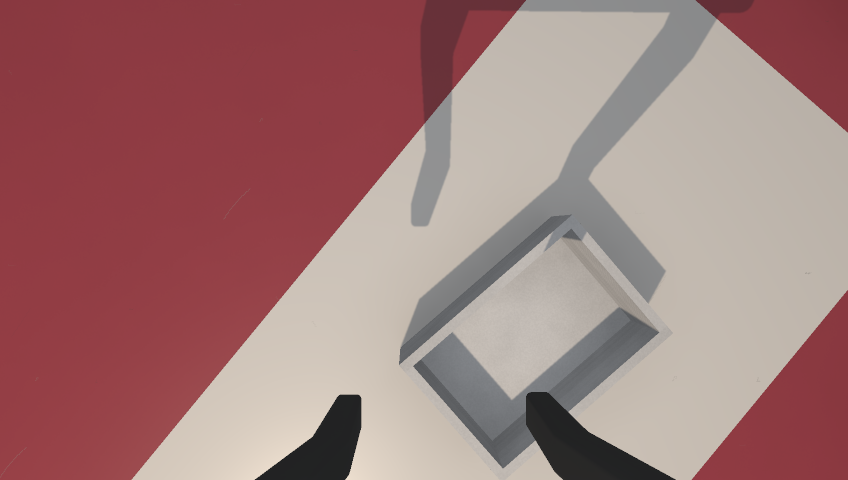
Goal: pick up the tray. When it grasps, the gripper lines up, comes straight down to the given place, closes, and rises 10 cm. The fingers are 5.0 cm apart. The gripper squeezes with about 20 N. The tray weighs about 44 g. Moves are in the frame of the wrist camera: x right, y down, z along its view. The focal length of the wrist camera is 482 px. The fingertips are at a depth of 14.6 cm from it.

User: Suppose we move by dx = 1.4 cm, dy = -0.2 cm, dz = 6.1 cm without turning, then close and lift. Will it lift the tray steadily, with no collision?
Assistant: No.

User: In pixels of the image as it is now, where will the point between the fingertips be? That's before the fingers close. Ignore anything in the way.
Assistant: (471, 356)

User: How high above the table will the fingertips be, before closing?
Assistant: 1.6 cm
